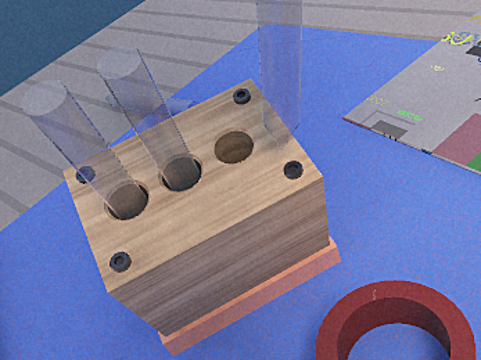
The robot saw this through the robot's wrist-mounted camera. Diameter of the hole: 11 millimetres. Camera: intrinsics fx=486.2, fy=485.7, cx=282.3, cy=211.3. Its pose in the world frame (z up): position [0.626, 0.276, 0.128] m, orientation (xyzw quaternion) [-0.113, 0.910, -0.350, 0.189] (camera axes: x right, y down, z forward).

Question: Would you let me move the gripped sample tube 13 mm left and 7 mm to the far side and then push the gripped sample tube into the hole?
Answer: No. Swing the gripped sample tube's tail end 8° left and 6° to the near side, pivoting on its leading end. Then make that move, and push it straight in.

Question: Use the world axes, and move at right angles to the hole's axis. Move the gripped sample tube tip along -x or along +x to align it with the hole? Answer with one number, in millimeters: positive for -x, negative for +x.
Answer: -14

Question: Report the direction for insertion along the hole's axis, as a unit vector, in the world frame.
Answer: [0.22, -0.21, -0.95]

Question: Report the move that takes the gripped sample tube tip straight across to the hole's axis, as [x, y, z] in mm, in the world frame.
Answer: [13.9, 1.1, 2.9]

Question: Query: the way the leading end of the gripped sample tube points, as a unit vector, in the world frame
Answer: [0.28, -0.04, -0.96]

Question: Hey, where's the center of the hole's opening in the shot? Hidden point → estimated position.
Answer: [233, 145]

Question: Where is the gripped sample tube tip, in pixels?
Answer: [282, 143]

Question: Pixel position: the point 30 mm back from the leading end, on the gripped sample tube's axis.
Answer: [280, 41]

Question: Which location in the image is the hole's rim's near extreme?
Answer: [237, 161]

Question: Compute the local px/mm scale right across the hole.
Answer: 3.7

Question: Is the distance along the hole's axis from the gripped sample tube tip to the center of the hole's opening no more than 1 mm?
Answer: no

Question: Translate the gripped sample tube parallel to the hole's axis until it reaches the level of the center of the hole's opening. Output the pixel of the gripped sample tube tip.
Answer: [283, 152]
